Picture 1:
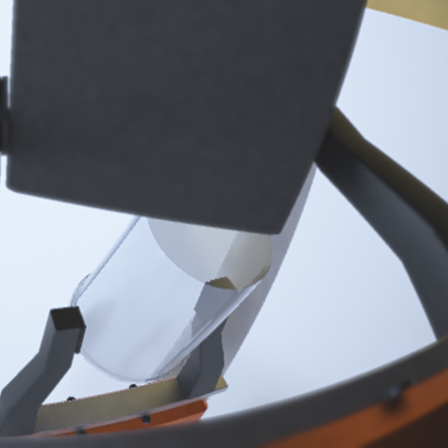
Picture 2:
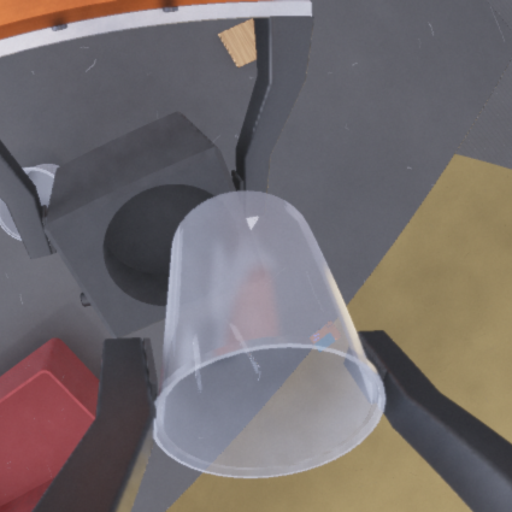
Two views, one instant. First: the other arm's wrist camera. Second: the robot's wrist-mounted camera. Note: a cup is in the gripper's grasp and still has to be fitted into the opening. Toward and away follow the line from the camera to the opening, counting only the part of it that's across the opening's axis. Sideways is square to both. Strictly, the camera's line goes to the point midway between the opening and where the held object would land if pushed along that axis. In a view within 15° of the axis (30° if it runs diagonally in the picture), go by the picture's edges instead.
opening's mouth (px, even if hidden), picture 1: (163, 157)
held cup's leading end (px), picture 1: (212, 226)
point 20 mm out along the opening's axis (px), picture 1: (148, 209)
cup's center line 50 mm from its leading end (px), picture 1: (147, 304)
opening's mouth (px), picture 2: (172, 249)
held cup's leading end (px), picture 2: (243, 253)
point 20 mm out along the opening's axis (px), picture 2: (181, 275)
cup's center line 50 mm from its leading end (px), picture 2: (262, 373)
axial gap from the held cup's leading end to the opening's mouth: 23 mm
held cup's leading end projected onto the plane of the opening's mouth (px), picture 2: (225, 225)
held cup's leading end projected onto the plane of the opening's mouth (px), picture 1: (234, 169)
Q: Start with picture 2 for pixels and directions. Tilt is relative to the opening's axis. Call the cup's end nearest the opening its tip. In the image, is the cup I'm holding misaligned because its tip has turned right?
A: Yes
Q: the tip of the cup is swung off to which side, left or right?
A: right
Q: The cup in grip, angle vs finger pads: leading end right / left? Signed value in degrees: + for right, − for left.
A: 7.6
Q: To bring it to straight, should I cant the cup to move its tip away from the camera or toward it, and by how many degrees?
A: Tip away from the camera, 4.4°
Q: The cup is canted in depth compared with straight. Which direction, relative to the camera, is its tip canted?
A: Toward the camera
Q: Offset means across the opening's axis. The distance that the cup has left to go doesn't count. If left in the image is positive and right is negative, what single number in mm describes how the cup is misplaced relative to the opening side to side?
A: -22 mm
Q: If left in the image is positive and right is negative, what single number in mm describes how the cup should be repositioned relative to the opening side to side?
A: +22 mm
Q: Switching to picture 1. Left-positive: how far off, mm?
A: -21 mm
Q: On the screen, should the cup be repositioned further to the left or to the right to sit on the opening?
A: It should be repositioned further to the left.
